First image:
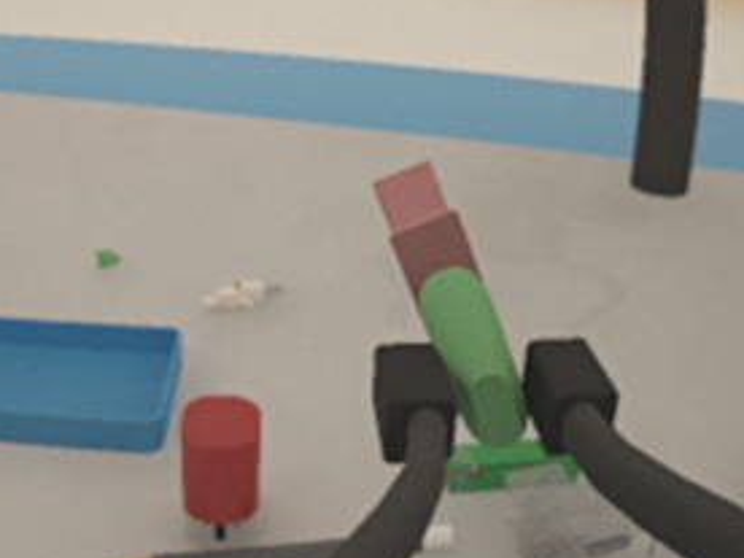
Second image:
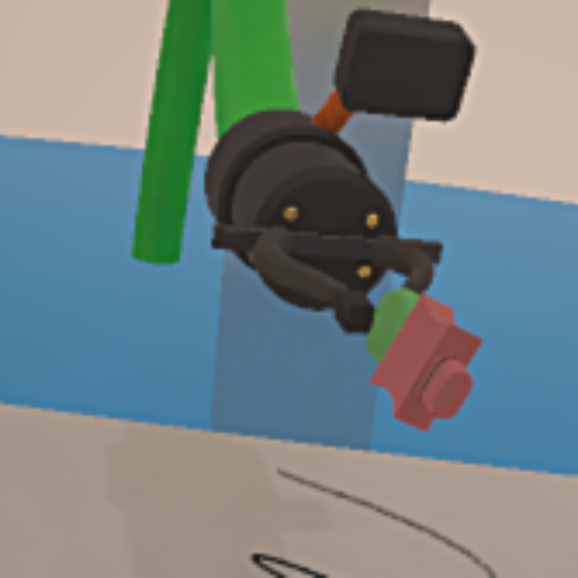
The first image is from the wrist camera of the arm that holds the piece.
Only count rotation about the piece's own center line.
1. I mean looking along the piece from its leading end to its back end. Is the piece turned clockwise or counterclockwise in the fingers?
clockwise
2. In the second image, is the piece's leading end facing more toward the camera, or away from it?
toward
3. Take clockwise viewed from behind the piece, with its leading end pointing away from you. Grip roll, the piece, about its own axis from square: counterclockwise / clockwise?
counterclockwise
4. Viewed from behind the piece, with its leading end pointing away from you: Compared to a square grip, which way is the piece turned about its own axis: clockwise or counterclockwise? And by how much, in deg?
counterclockwise, 23°
